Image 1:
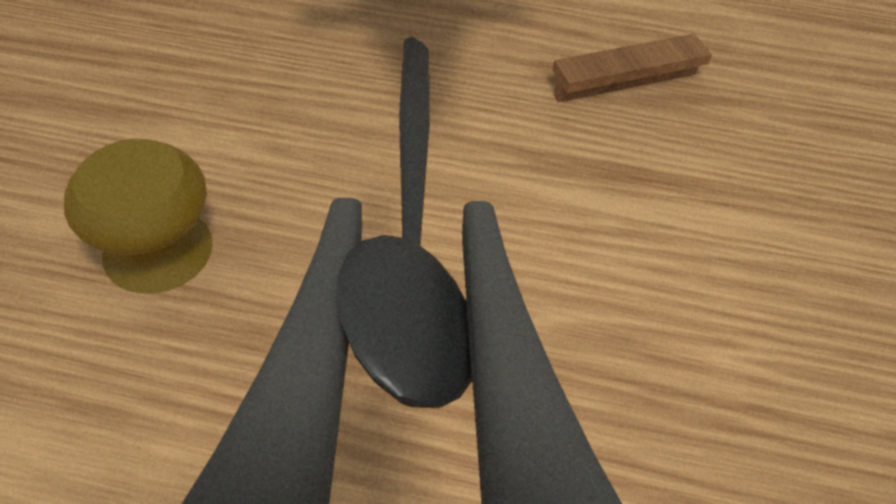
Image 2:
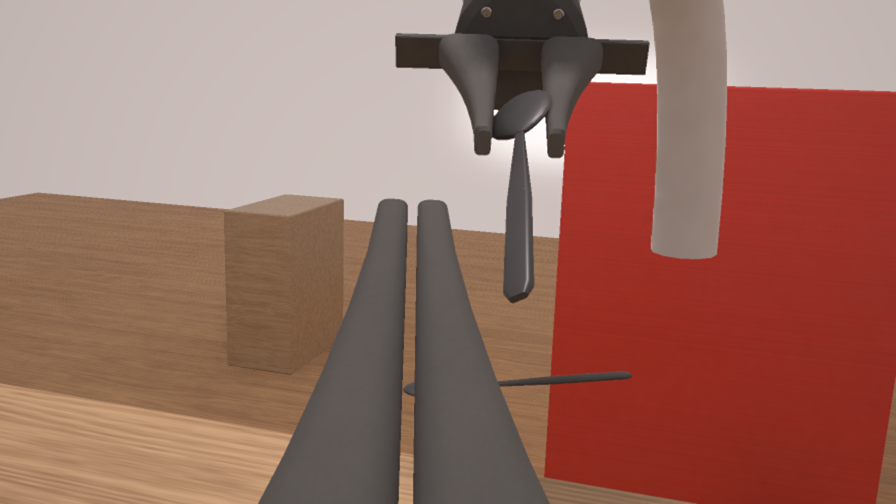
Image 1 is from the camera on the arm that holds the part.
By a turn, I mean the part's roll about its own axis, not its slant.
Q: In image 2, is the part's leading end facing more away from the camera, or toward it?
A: toward

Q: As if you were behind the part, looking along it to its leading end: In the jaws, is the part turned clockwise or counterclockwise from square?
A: clockwise

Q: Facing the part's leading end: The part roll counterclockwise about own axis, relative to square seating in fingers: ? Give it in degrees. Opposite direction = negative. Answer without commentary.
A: 30
